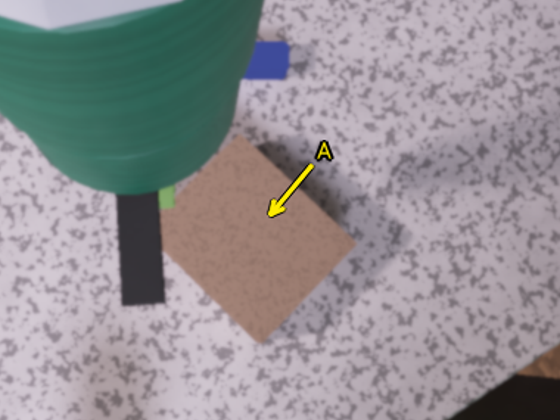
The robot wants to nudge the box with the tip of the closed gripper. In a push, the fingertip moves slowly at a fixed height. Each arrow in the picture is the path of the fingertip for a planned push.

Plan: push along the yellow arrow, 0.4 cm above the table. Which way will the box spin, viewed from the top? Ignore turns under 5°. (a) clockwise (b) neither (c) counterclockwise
b
